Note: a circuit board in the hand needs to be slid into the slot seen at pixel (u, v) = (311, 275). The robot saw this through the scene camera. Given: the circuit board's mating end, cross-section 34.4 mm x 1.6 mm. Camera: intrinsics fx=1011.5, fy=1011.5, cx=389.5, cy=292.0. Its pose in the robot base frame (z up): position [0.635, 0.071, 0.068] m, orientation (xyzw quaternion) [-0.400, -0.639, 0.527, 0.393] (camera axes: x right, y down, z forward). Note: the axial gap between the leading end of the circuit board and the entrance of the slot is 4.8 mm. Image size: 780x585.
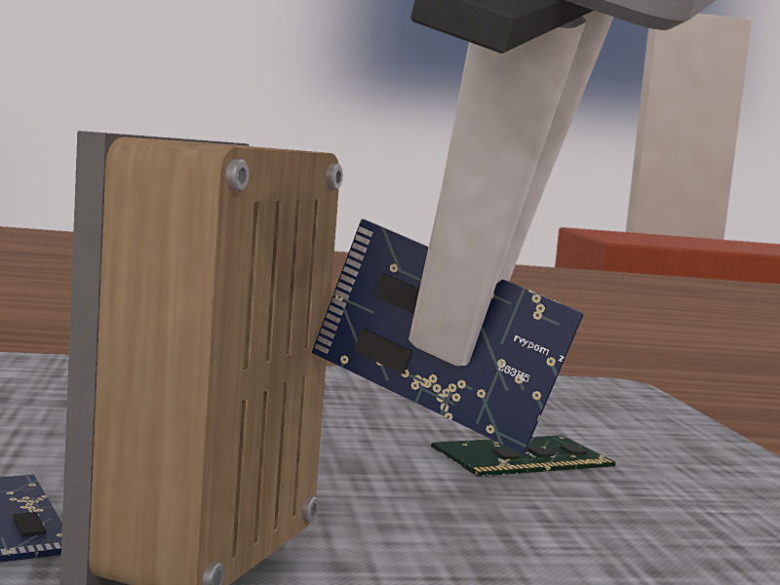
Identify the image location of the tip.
(336, 286)
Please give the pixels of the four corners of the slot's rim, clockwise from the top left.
(315, 200), (318, 200), (308, 347), (305, 348)
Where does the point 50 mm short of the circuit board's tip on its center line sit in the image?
(530, 374)
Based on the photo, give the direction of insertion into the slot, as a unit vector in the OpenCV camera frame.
[-0.93, -0.12, 0.34]
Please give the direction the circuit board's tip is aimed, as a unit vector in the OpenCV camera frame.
[-0.88, -0.39, 0.28]
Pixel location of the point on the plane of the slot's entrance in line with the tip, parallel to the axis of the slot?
(318, 283)
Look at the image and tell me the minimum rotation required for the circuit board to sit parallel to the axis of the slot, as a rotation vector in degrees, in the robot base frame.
[16, 0, 0]
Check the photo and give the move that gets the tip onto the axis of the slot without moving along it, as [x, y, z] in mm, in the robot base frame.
[4.0, 0.1, 2.5]
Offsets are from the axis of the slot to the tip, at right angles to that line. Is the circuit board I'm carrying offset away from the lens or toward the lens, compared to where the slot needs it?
It's offset away from the lens.
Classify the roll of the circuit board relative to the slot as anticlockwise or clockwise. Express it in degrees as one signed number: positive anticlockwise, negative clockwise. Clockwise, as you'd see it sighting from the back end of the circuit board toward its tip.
-2
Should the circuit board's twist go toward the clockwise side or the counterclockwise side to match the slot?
counterclockwise
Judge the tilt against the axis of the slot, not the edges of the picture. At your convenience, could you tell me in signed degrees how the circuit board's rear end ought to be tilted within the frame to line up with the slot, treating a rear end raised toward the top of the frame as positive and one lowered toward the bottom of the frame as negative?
+16°
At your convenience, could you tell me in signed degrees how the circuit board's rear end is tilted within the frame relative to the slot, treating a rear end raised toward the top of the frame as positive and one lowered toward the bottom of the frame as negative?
-16°
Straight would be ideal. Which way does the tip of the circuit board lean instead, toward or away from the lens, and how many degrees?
Toward the lens, 3°
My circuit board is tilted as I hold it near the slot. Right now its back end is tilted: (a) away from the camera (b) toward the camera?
a
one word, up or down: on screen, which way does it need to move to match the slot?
up
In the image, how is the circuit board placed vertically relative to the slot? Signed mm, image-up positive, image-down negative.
-1.9 mm
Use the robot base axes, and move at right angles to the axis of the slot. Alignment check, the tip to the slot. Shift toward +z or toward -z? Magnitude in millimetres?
+z, 2.5 mm
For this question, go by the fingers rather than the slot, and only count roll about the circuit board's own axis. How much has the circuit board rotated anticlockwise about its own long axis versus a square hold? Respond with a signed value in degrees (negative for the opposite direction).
-18
